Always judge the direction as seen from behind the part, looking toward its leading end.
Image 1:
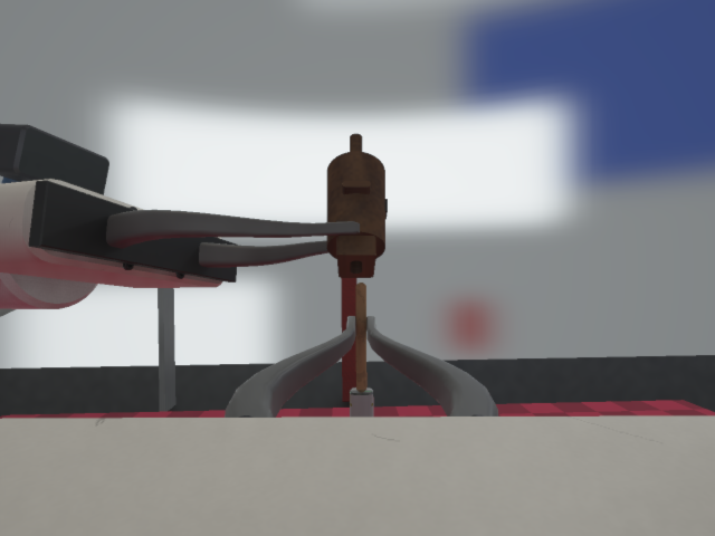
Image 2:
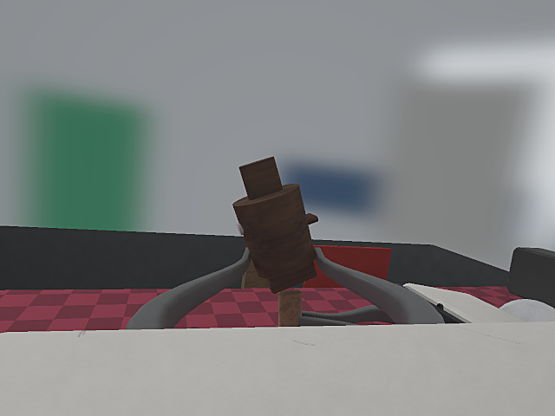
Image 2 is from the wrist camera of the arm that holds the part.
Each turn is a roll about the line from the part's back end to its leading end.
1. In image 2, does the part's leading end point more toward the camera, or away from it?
away
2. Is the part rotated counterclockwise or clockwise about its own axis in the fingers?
counterclockwise
